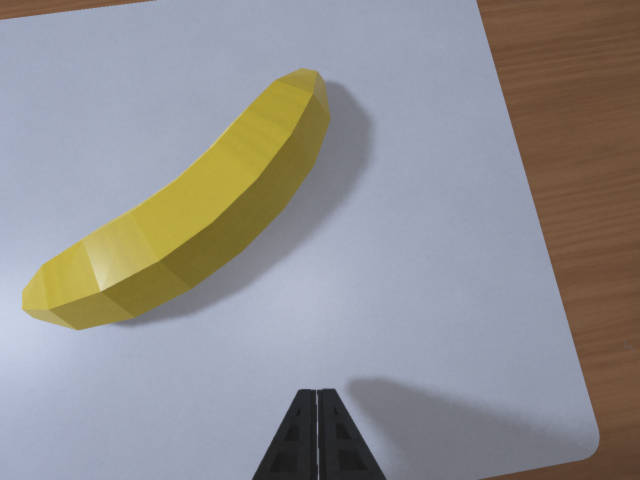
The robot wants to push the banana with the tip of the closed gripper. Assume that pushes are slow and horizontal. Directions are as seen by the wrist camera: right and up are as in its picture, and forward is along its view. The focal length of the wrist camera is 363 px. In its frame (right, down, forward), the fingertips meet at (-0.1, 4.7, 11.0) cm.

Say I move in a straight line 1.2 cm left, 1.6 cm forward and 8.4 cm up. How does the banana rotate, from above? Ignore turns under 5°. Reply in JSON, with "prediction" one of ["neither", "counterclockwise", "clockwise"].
{"prediction": "counterclockwise"}
